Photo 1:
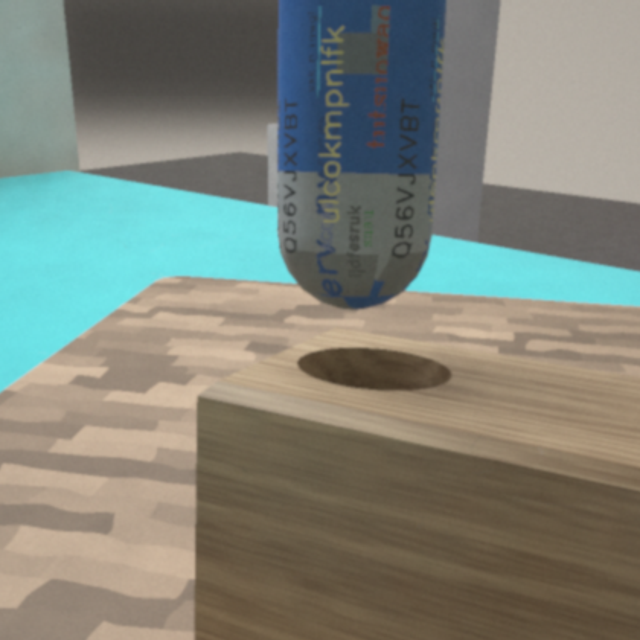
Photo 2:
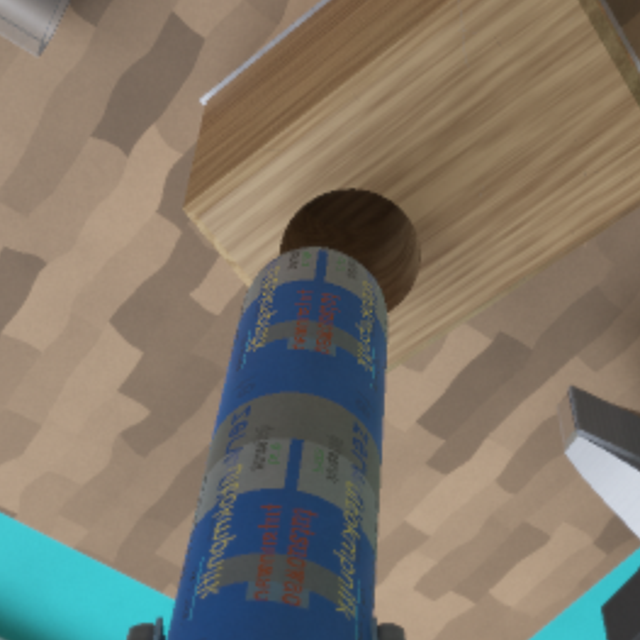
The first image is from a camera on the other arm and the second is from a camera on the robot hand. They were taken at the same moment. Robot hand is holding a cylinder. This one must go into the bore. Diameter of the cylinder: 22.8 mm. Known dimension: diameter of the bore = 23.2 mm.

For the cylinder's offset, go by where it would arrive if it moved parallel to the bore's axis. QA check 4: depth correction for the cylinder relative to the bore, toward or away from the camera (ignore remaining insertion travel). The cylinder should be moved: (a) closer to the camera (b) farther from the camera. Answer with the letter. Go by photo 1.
a

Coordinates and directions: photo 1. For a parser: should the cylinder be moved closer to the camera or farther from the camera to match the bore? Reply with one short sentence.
It should be moved closer to the camera.

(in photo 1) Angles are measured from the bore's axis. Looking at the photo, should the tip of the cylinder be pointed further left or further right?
It should be pointed further left.

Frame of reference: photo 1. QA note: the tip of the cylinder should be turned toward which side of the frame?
Left

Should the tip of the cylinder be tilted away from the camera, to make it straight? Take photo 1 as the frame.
Yes
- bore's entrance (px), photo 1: [374, 367]
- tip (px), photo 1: [351, 307]
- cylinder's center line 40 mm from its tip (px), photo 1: [361, 16]
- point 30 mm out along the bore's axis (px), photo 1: [392, 158]
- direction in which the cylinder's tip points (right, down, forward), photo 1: [-0.02, 0.96, 0.29]
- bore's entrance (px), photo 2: [349, 258]
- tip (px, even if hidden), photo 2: [319, 290]
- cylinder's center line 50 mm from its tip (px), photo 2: [294, 466]
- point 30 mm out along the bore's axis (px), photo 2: [351, 347]
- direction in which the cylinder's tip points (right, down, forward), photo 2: [0.05, -0.67, 0.74]
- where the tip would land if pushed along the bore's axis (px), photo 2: [319, 268]
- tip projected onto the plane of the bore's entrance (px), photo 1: [347, 359]

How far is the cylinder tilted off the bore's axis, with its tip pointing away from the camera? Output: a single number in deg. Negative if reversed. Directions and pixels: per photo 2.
-1
